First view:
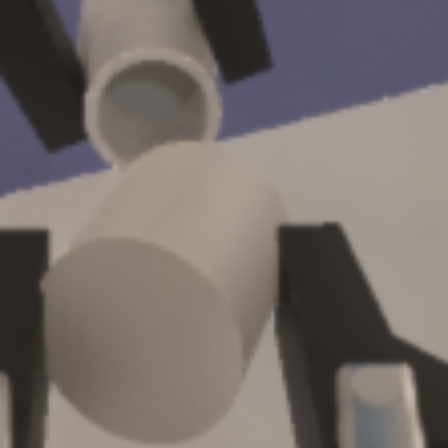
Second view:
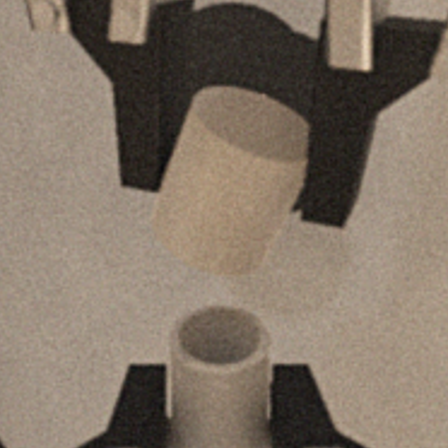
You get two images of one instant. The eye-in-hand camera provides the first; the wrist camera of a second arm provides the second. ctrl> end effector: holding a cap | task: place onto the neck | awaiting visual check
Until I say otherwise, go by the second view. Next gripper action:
Tilt the cap's rear end 19 deg left and 5 deg farther from the camera, pivoting on its leading end. Move the cap 2 mm right and 10 mm closer to the camera. Then slide it straight on.
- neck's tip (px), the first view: [152, 114]
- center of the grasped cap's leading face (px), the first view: [200, 229]
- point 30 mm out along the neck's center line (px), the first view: [159, 219]
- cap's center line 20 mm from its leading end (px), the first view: [147, 319]
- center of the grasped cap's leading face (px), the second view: [209, 233]
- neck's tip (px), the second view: [219, 335]
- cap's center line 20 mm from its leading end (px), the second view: [248, 142]
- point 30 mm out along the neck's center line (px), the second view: [221, 184]
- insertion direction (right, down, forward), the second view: [0.00, 0.91, 0.41]
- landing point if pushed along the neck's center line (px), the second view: [209, 300]
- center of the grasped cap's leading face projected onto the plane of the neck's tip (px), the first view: [193, 177]
